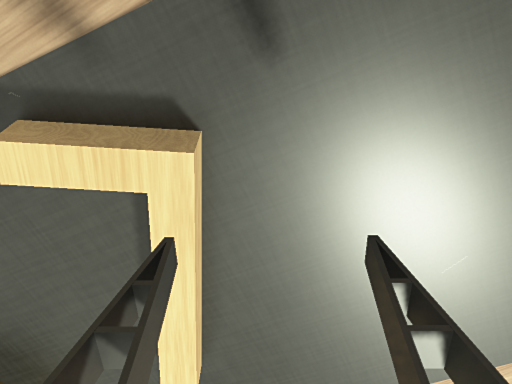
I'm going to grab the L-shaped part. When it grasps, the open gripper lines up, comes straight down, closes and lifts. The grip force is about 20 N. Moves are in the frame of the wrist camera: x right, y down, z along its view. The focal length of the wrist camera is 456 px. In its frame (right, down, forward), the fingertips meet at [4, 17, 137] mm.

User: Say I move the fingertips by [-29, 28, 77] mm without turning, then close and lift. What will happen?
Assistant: It's held firmly, and lifts cleanly.

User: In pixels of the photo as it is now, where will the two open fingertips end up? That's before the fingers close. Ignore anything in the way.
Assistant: [143, 288] and [264, 287]

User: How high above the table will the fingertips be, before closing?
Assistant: 13 mm

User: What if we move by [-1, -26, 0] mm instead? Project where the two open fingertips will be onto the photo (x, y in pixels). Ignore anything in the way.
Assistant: [173, 164] and [363, 161]

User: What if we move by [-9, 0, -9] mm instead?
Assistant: [138, 254] and [340, 252]

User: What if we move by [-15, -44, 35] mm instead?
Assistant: [153, 122] and [304, 119]
